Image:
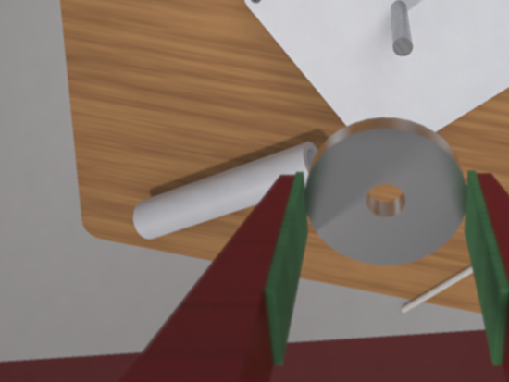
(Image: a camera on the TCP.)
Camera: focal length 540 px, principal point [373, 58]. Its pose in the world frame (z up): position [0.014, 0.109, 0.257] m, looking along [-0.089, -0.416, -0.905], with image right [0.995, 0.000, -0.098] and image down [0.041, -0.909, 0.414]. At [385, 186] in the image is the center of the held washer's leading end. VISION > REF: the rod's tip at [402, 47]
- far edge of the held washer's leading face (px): [389, 248]
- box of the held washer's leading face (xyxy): [307, 116, 463, 248]
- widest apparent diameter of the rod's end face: 20 px
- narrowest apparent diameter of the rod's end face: 19 px
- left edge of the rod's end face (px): [392, 47]
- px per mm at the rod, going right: 3.0
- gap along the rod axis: 77.1 mm
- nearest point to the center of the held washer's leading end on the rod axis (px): [416, 176]
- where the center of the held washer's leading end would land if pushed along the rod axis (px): [384, 53]
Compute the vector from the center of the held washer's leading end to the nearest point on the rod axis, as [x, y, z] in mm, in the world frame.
[6.2, 2.3, -0.7]
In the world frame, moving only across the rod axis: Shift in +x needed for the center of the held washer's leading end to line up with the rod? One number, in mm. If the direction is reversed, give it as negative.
6.2
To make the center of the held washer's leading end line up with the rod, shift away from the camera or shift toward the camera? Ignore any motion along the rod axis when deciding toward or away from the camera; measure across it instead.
toward
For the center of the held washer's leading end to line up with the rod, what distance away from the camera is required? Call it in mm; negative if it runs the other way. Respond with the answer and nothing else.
-1.9
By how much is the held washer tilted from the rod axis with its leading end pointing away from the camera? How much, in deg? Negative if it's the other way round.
0
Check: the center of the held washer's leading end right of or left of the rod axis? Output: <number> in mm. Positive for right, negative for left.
-6.4
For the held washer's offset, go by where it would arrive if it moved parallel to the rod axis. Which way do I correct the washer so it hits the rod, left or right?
right
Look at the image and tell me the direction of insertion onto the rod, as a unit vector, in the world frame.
[-0.08, -0.06, -0.99]
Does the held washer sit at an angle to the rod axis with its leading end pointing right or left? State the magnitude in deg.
0°
